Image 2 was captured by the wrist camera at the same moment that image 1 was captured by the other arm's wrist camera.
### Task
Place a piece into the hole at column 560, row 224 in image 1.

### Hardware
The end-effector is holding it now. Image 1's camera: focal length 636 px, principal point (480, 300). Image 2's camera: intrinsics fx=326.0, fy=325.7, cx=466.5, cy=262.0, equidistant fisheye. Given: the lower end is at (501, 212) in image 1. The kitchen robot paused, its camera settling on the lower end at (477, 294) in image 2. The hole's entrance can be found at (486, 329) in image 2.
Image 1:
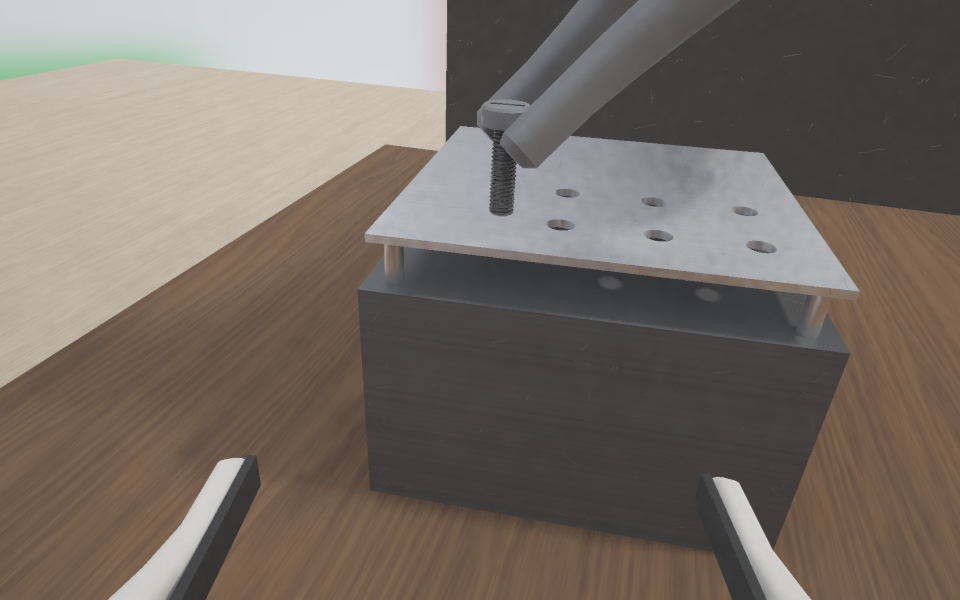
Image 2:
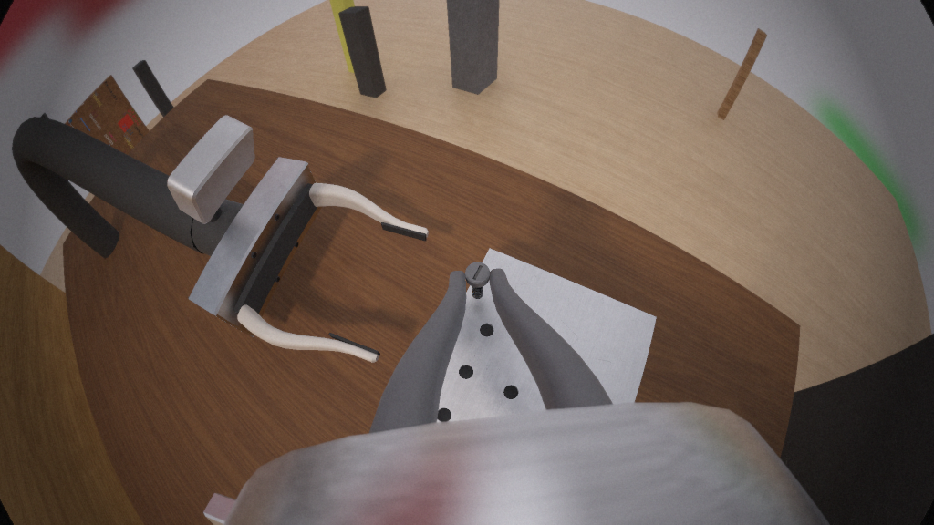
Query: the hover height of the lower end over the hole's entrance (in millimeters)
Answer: 6 mm

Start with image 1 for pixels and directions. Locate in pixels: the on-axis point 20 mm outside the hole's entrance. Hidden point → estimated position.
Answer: (568, 148)

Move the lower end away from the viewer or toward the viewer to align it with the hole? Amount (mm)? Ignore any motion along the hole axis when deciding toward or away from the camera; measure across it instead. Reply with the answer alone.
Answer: away, 11 mm

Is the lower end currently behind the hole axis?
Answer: no

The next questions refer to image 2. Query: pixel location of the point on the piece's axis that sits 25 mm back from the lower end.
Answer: (477, 272)

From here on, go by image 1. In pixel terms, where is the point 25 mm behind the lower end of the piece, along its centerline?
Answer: (507, 106)

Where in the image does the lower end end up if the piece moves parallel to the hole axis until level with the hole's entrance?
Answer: (499, 236)

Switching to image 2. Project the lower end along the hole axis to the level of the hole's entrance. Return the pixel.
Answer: (477, 298)

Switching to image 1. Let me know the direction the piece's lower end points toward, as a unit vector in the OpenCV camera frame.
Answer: [-0.04, 0.87, 0.49]

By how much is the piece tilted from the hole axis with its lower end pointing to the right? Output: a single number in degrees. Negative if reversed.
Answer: 0

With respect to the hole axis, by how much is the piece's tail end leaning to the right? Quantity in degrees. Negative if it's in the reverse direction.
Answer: 0

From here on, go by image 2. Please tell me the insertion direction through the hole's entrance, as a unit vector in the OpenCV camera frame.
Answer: [0.03, 0.48, 0.88]

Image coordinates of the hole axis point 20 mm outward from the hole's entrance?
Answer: (488, 317)
